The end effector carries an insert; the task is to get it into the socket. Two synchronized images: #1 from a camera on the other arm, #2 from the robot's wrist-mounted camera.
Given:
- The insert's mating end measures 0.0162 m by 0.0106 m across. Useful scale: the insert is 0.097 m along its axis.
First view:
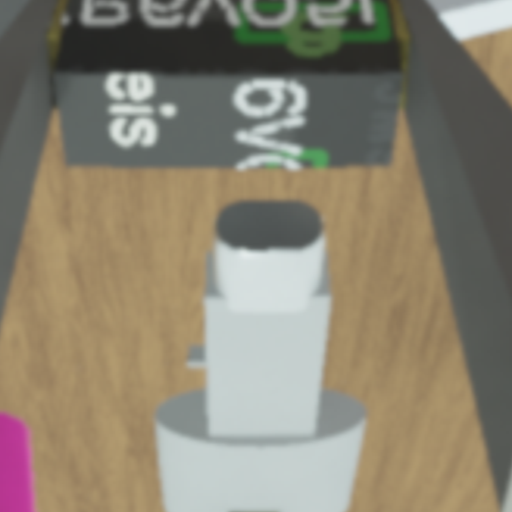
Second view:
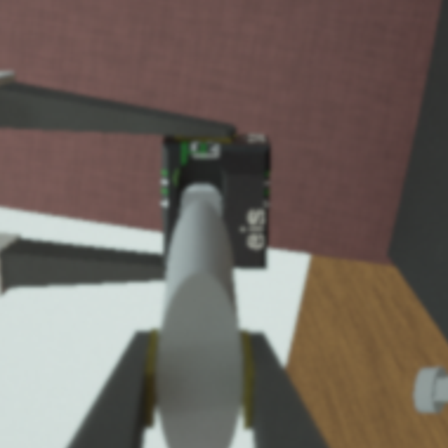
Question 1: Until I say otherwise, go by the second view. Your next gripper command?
It's lined up and straight, so push it straight in.

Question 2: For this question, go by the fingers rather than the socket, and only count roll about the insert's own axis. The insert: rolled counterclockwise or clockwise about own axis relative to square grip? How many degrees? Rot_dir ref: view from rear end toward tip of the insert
0°
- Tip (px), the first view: [269, 225]
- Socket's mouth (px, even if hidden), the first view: [273, 111]
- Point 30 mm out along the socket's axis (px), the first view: [268, 253]
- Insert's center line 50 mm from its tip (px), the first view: [261, 398]
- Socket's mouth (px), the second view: [201, 190]
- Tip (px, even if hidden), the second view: [201, 212]
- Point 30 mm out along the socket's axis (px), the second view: [201, 219]
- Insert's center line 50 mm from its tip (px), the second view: [200, 278]
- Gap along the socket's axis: 2.33 cm
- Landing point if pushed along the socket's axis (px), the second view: [201, 190]
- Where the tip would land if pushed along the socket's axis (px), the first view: [273, 111]
